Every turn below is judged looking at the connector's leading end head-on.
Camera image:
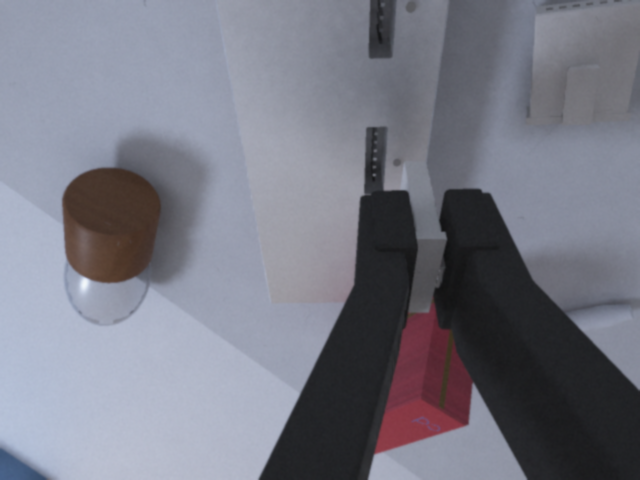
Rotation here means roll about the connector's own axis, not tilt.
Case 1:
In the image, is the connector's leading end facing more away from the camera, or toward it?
away
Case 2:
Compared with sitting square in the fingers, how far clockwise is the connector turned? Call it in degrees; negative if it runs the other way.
-2
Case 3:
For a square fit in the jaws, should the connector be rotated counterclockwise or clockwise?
clockwise
